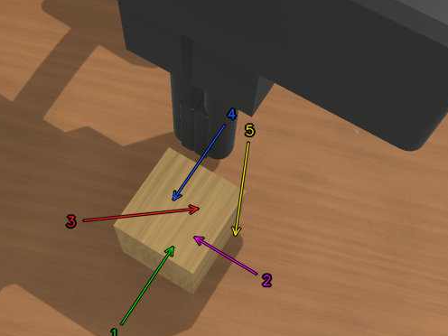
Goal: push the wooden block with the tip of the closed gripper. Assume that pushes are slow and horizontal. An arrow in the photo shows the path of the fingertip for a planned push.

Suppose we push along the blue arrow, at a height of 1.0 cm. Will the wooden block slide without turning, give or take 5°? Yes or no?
No
